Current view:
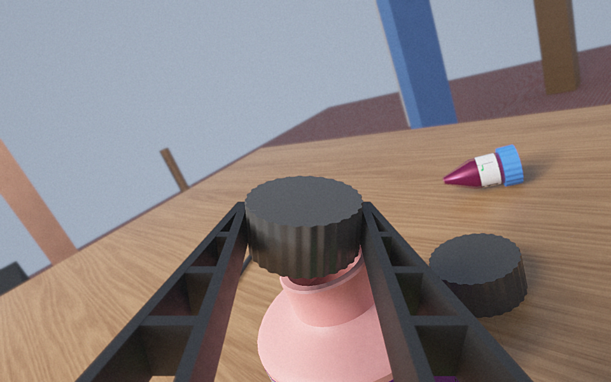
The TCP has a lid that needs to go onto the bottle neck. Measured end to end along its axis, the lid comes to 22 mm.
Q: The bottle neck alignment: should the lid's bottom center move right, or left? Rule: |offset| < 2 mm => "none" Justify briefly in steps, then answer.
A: Bottom at (303, 244), bottle neck at (323, 259)
Gap along the axis ≈ 10.1 mm
Pushed straight on, it lands at (312, 263)
Its miss has a component of 11.9 px left
Scale that way ≈ 2.3 px/mm
Offset = 11.9 / 2.3 = 5.2 mm
So: right

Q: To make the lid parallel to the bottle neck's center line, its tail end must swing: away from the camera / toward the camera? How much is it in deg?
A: away, 8°

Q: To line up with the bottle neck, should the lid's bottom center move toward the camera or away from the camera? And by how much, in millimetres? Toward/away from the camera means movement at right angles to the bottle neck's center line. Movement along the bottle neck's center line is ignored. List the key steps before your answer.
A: Bottom at (303, 244), bottle neck at (323, 259)
Gap along the axis ≈ 10.1 mm
Pushed straight on, it lands at (312, 263)
Its miss has a component of 1.3 px away from the camera
Scale that way ≈ 1.17 px/mm
Offset = 1.3 / 1.17 = 1.1 mm
So: toward, 1.1 mm
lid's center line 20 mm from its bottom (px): (303, 202)
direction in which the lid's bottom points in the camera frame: [0.00, 0.91, 0.42]
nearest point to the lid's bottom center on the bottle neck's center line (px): (315, 240)
